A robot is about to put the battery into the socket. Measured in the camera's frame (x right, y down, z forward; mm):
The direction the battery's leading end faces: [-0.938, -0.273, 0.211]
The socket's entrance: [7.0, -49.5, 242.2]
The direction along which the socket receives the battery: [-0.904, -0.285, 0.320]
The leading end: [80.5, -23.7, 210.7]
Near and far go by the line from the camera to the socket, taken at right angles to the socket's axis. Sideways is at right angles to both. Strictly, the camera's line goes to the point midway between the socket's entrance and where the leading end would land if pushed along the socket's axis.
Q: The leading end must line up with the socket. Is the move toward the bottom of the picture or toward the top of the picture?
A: up
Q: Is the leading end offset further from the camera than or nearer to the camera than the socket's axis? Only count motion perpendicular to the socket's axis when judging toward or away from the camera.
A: nearer
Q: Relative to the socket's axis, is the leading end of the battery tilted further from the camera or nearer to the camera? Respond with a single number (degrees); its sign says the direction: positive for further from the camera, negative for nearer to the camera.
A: -6.6
